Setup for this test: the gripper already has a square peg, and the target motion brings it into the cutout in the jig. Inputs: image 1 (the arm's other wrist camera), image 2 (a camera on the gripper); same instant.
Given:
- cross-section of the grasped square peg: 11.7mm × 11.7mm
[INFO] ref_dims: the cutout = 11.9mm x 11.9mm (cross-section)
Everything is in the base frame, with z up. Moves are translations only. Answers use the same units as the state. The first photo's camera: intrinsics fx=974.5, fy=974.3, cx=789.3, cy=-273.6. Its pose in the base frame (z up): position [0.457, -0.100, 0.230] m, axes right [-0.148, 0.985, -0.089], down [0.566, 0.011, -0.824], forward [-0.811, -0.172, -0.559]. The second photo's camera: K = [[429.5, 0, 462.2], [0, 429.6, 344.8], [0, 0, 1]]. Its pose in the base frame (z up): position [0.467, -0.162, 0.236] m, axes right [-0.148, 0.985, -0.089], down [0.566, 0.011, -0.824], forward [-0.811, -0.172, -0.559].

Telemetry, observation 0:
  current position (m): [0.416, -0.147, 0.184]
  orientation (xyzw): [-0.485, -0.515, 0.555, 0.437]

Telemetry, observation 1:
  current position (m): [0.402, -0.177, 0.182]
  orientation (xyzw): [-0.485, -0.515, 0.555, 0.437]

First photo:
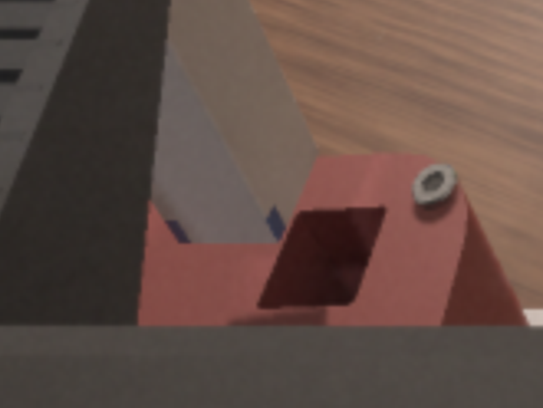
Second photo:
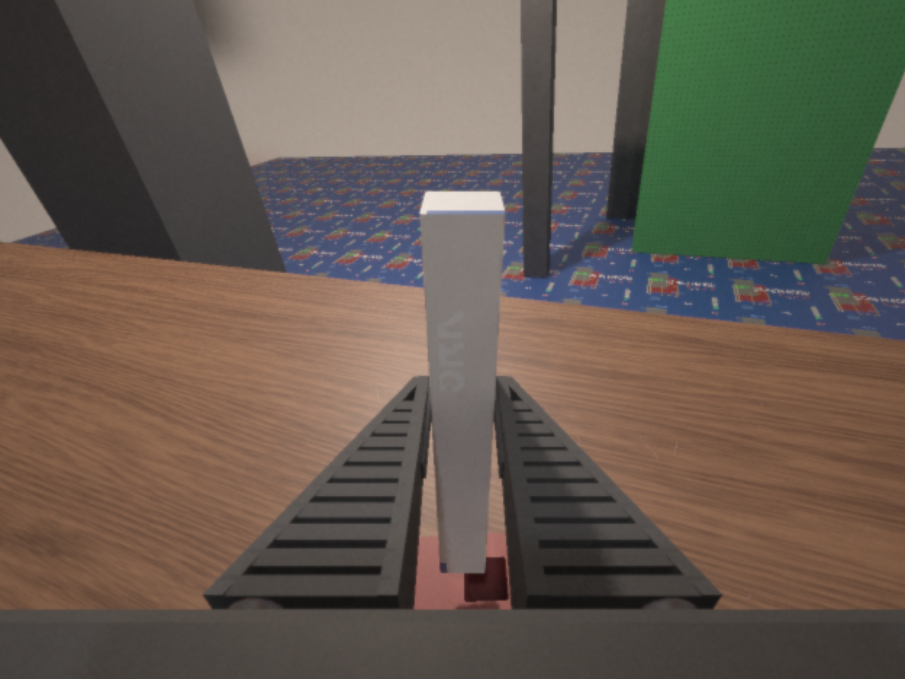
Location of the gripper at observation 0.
[0.416, -0.147, 0.184]

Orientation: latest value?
[-0.485, -0.515, 0.555, 0.437]

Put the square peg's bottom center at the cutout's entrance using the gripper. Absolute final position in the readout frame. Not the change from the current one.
[0.403, -0.171, 0.171]

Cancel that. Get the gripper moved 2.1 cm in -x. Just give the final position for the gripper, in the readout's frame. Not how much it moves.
[0.381, -0.177, 0.182]
